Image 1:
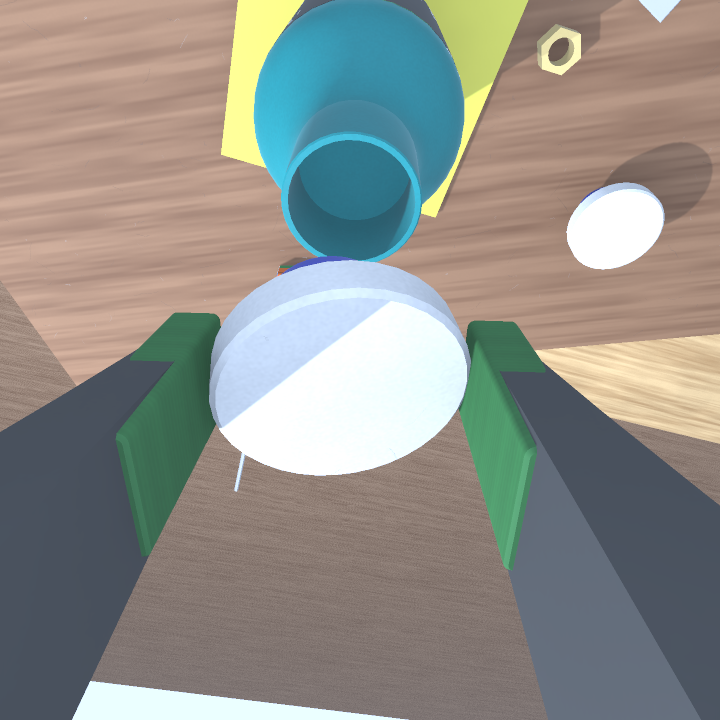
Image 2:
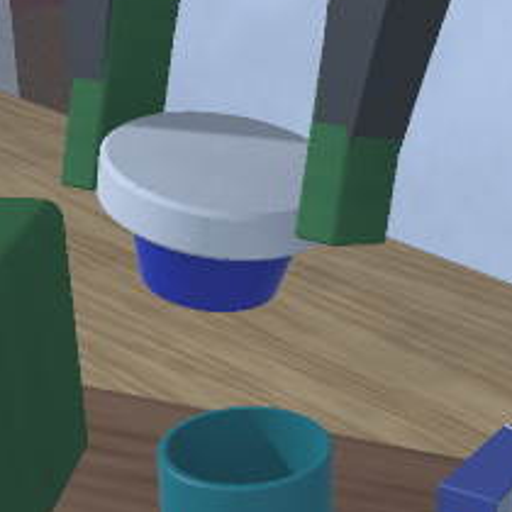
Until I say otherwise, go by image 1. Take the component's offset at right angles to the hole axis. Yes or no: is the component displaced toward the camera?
No

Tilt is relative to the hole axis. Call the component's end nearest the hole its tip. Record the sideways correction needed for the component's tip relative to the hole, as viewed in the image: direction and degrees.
Right, 11.1°

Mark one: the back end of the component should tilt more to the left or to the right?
left

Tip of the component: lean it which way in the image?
Right

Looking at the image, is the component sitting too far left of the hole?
Yes
